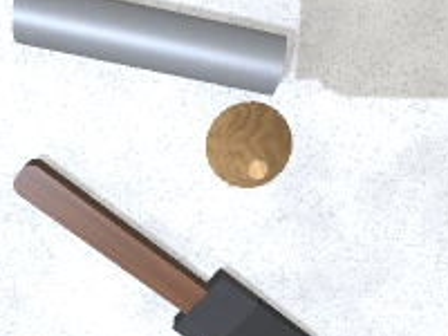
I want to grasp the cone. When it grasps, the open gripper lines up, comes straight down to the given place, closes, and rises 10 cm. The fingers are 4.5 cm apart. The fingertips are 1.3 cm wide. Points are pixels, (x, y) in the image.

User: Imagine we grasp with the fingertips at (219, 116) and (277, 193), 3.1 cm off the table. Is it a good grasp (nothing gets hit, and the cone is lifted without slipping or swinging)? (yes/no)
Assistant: yes
